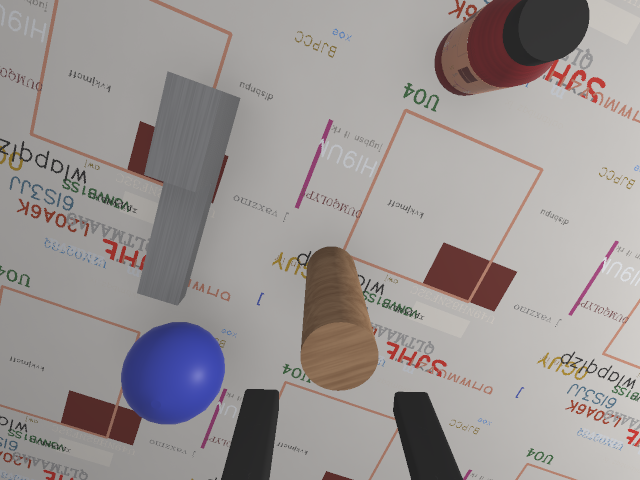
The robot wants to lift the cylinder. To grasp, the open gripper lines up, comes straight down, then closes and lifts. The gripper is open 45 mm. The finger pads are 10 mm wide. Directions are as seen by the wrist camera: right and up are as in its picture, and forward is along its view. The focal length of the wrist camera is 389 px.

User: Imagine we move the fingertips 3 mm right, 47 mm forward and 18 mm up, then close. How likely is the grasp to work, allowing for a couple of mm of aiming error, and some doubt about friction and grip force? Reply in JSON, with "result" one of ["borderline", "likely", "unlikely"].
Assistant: {"result": "likely"}

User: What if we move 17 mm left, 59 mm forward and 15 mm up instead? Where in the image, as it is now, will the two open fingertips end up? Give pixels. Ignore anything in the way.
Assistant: (259, 327) and (342, 328)
